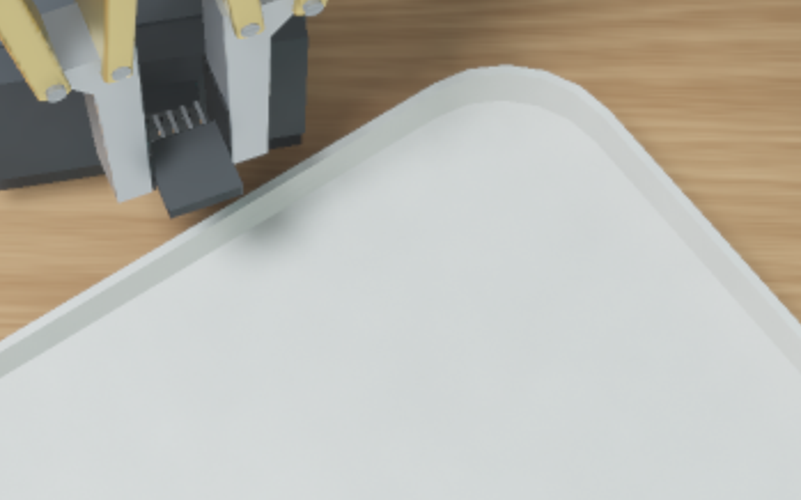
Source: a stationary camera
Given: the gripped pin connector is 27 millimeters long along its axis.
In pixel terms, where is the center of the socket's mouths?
(158, 120)
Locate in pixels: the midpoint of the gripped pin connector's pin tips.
(168, 111)
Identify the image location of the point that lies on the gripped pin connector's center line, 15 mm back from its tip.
(189, 162)
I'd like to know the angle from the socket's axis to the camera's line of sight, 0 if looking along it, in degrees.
59.0°
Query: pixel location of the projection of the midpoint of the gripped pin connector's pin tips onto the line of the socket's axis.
(159, 125)
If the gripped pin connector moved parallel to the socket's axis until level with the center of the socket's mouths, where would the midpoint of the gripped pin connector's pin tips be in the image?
(167, 106)
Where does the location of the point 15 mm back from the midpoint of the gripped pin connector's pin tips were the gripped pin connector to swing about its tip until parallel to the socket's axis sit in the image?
(178, 164)
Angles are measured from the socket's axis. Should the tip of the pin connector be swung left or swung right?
It should be swung right.
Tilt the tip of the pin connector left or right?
Right
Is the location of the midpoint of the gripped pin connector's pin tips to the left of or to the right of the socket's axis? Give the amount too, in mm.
right, 2.7 mm
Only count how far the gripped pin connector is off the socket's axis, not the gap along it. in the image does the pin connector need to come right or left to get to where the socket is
left
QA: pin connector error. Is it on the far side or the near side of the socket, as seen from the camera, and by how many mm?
Near side, 5.6 mm
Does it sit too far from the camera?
No.
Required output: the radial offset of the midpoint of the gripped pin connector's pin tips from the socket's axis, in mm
6.2 mm
